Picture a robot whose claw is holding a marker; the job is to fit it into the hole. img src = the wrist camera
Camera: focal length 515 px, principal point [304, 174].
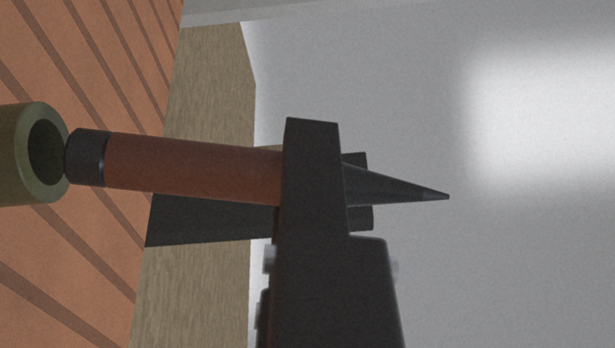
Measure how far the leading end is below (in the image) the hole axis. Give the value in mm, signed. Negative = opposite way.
1
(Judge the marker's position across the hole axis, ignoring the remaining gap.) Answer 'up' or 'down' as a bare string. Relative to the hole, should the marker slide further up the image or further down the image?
up
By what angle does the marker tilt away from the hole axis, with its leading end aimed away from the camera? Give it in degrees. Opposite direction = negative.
-9
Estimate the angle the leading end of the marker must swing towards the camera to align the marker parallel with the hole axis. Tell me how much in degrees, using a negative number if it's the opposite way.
-9
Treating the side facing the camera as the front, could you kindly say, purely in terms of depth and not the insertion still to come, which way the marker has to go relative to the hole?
Toward the front
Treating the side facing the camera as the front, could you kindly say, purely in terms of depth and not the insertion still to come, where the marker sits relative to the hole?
Behind it
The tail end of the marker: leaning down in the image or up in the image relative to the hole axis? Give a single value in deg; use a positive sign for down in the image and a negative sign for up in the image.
12
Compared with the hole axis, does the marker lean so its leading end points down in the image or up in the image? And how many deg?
Up, 12°
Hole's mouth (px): [48, 152]
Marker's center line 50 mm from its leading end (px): [271, 177]
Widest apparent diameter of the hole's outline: 68 px
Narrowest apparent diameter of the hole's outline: 37 px
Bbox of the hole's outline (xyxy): [27, 118, 65, 185]
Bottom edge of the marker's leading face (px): [70, 179]
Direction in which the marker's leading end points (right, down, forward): [-0.99, -0.11, -0.09]
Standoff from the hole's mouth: 6 mm
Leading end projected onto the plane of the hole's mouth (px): [50, 157]
